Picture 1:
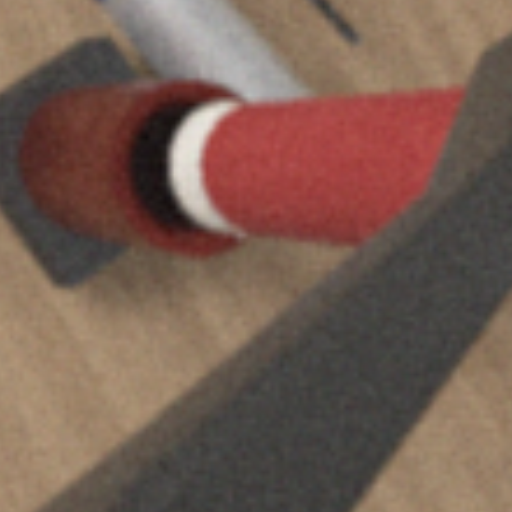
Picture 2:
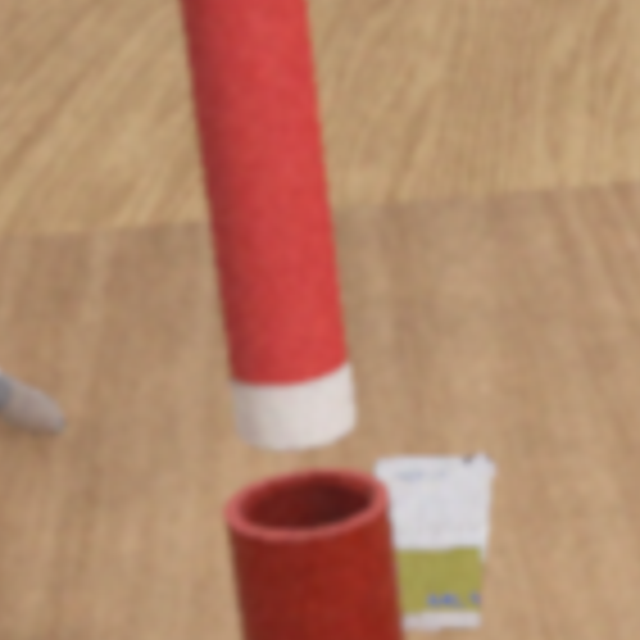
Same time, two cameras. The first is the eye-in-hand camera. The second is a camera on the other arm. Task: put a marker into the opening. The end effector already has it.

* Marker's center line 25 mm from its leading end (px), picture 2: (276, 270)
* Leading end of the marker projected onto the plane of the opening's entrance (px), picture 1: (197, 166)
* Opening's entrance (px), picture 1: (196, 168)
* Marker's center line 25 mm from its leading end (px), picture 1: (315, 170)
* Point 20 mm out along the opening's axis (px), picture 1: (255, 170)
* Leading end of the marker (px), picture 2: (296, 431)
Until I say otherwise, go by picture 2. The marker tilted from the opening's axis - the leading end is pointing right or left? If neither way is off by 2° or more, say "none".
none
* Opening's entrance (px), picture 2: (307, 501)
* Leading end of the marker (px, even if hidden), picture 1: (230, 167)
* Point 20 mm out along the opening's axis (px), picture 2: (292, 376)
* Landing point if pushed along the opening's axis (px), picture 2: (305, 501)
